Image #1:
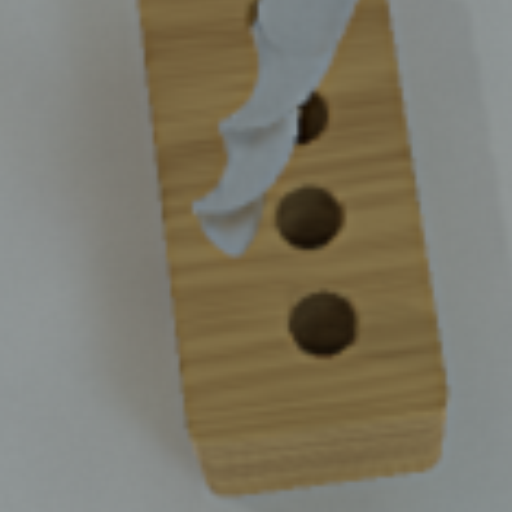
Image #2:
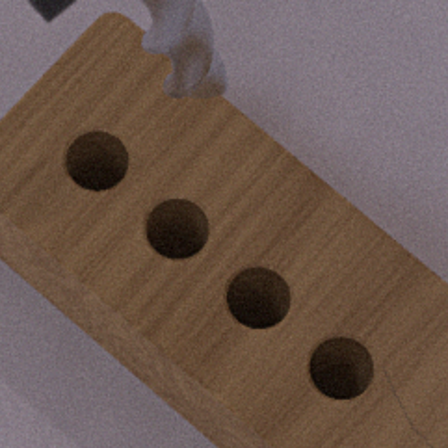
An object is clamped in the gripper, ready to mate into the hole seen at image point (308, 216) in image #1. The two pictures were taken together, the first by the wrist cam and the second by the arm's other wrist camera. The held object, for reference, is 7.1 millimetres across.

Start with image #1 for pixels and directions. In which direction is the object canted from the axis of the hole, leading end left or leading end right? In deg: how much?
Left, 13 degrees
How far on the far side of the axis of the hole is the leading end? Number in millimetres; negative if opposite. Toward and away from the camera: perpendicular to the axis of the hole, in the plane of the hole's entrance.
-6.7
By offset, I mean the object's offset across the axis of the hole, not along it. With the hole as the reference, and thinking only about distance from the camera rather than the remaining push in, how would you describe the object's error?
Closer to the camera than the target
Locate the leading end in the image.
[220, 229]
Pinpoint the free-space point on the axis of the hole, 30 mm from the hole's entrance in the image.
[297, 89]
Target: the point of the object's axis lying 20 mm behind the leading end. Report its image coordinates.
[253, 143]
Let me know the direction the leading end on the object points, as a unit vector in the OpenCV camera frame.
[-0.23, 0.26, 0.94]
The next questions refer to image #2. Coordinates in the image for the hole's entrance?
[177, 227]
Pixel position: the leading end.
[196, 84]
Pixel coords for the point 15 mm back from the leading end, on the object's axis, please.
[181, 47]
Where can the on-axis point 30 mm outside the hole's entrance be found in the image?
[196, 132]
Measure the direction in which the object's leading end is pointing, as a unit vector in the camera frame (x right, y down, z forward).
[0.17, 0.01, 0.99]
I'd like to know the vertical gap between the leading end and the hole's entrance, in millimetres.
15.1 mm
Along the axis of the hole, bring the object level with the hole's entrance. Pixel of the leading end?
[186, 135]
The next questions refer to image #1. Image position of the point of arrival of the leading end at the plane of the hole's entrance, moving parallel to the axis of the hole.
[231, 283]
